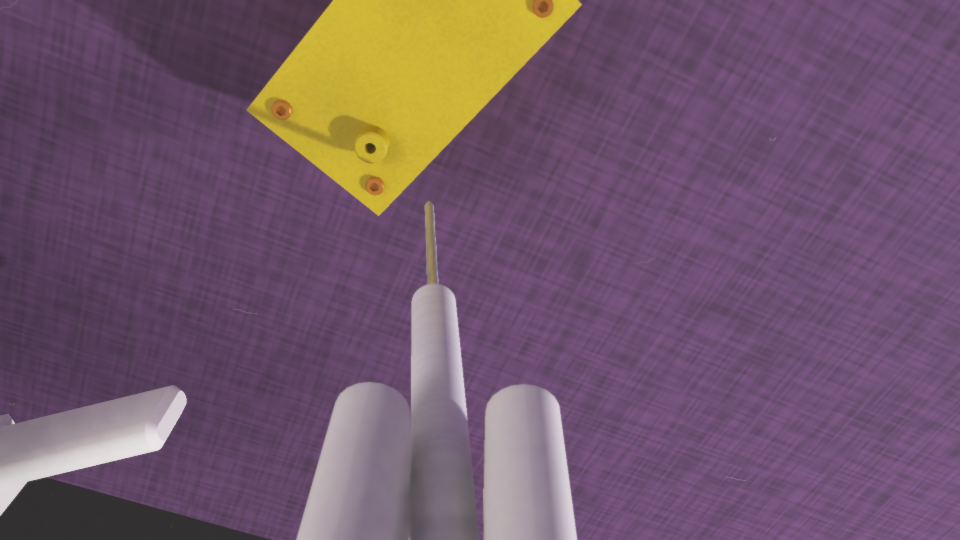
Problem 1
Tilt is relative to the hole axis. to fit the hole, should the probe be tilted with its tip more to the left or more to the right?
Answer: right
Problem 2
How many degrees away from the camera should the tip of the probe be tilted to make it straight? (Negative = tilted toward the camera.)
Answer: -3°
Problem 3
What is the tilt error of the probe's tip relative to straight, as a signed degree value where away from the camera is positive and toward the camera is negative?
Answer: +3°
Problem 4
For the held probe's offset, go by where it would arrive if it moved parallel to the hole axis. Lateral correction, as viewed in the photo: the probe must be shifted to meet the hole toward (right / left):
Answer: Left
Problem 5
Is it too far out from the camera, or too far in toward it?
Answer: Too far out from the camera, 4 mm.
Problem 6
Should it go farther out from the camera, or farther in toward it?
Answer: Farther in toward the camera, 4 mm.
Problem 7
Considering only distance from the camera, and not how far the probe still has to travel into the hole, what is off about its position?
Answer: It is too far from the camera
